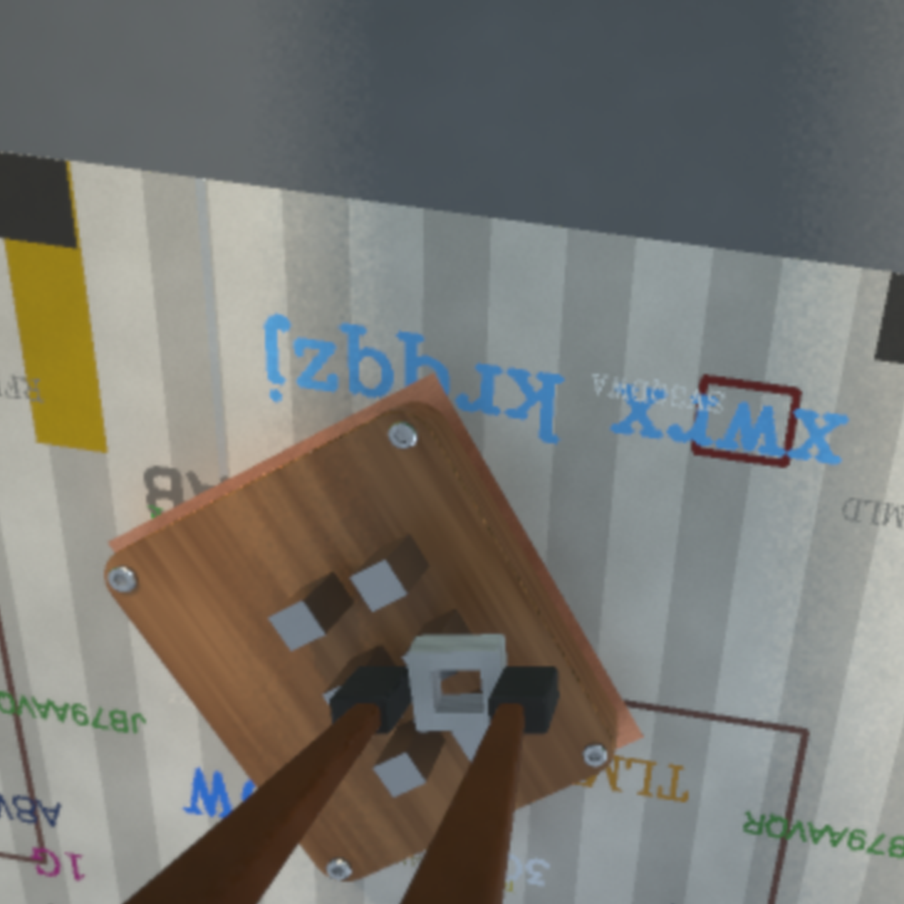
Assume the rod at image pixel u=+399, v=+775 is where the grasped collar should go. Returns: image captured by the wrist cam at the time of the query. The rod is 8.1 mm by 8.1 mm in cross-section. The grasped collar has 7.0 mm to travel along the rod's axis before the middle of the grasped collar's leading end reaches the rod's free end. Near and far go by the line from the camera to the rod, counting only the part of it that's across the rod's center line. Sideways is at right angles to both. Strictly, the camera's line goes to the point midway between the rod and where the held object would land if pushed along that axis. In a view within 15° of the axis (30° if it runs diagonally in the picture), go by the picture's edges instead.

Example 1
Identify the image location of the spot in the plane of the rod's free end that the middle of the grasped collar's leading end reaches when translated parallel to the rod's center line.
(471, 658)
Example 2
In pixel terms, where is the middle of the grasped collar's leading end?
(463, 673)
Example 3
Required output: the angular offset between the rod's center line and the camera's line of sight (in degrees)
35
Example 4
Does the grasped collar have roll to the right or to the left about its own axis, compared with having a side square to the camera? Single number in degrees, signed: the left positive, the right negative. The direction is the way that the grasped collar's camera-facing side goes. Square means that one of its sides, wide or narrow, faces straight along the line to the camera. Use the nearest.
22
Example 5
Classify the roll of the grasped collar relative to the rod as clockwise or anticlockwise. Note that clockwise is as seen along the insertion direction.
clockwise
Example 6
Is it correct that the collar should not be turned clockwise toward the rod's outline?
Yes
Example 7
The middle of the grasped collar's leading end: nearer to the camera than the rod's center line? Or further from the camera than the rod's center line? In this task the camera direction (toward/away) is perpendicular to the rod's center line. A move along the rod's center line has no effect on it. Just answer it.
nearer
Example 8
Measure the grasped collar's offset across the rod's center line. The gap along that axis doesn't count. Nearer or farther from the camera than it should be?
nearer
